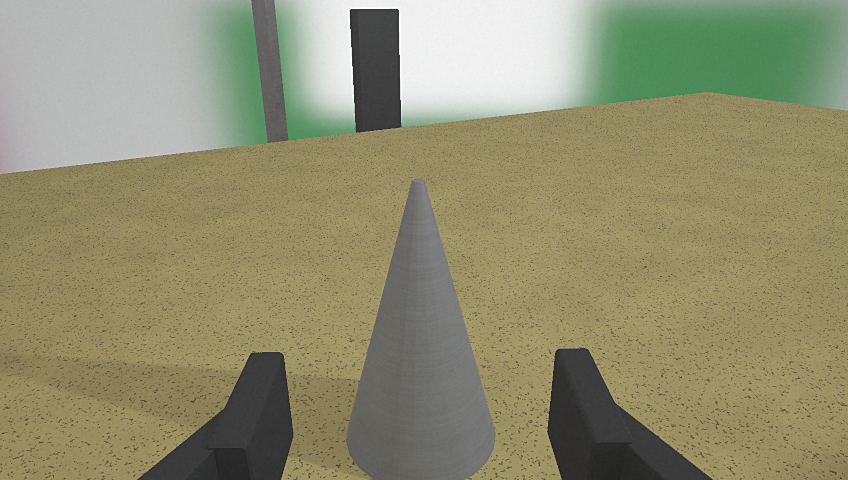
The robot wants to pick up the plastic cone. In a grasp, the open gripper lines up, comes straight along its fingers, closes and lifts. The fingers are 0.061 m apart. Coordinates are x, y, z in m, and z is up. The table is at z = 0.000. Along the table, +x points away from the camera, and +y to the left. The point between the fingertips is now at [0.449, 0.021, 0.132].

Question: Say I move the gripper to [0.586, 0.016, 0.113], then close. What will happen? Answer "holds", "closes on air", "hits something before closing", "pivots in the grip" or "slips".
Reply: holds
